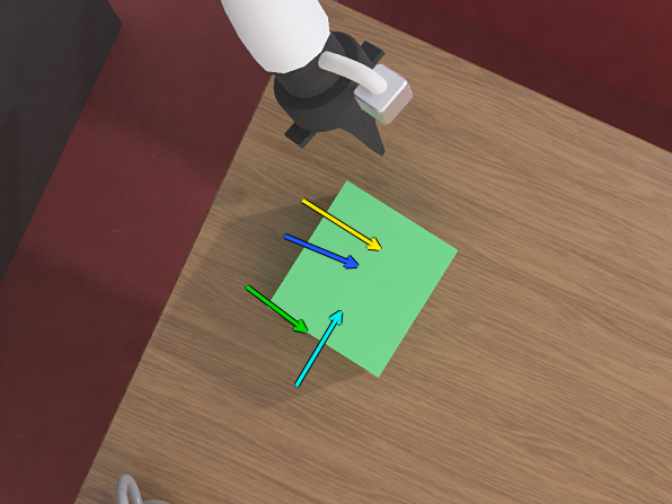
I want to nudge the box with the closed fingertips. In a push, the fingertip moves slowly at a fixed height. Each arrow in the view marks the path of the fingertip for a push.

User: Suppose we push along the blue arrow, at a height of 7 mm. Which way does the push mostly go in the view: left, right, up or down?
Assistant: right

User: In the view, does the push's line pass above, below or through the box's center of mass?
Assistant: Above it

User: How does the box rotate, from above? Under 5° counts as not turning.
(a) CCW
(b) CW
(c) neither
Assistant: b
